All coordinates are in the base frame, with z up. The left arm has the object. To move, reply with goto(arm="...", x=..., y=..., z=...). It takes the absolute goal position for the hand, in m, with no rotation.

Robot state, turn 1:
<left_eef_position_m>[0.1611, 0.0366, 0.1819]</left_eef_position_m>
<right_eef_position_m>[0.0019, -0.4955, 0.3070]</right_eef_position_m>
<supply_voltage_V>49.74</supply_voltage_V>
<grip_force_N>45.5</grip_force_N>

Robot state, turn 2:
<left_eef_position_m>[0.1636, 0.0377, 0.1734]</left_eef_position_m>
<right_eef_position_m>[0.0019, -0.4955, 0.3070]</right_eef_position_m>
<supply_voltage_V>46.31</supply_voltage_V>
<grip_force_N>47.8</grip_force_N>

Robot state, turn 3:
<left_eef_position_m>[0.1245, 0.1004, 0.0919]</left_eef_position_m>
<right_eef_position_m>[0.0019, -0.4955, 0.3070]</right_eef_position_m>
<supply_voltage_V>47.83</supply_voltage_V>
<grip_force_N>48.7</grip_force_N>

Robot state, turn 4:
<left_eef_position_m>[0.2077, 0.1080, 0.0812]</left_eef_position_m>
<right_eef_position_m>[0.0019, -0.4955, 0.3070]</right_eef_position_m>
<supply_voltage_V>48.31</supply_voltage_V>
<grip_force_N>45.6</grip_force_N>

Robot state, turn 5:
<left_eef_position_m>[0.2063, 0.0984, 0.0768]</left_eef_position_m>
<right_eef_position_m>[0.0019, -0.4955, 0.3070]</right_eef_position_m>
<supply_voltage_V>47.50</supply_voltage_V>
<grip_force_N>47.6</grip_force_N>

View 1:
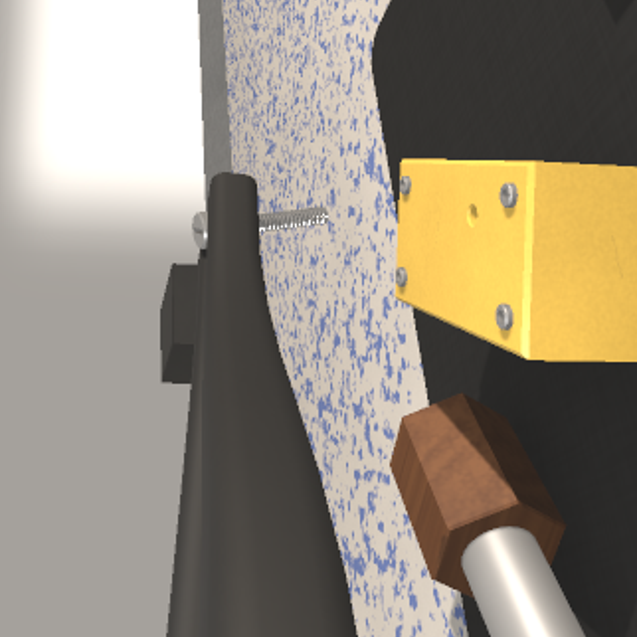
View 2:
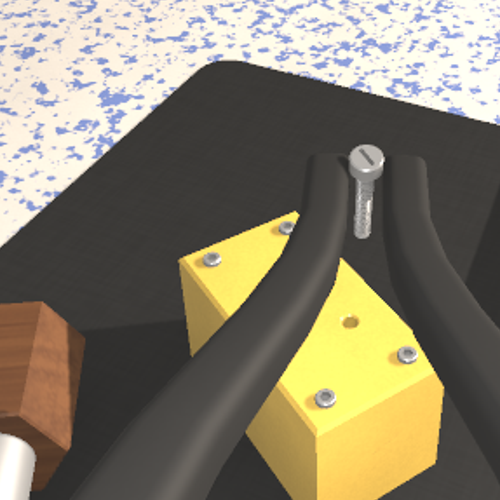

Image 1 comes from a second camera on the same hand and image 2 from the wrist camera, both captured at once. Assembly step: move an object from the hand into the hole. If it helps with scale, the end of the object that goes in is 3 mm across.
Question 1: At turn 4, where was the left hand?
[0.2077, 0.1080, 0.0812]
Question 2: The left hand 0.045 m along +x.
goto(arm="left", x=0.2513, y=0.0984, z=0.0768)
